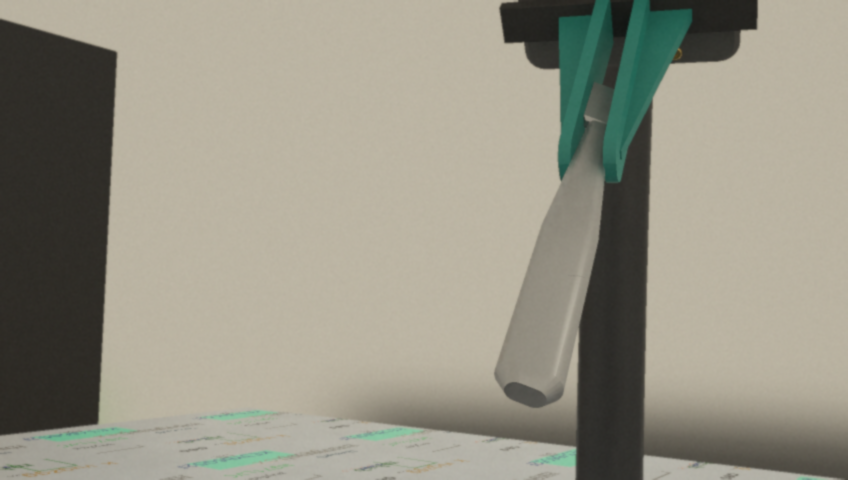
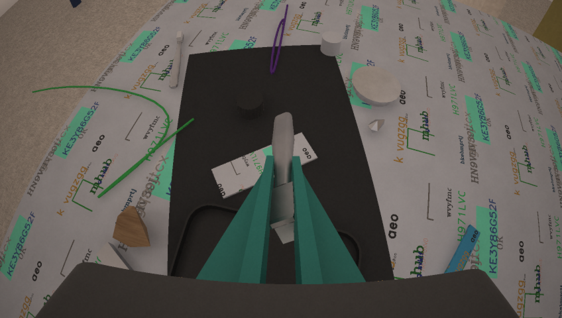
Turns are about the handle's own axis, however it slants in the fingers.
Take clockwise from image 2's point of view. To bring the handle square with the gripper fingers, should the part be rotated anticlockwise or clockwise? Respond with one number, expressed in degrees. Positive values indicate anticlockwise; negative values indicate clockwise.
-24.3
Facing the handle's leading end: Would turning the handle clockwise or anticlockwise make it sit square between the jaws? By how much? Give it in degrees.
anticlockwise, 24.3°
